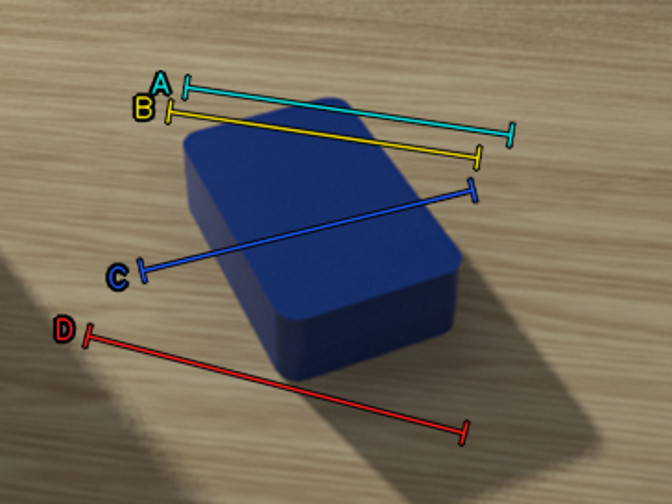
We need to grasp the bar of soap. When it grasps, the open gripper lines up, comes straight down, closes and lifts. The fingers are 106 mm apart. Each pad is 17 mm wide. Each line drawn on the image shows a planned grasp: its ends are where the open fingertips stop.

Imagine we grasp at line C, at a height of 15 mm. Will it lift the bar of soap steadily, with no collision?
Yes.
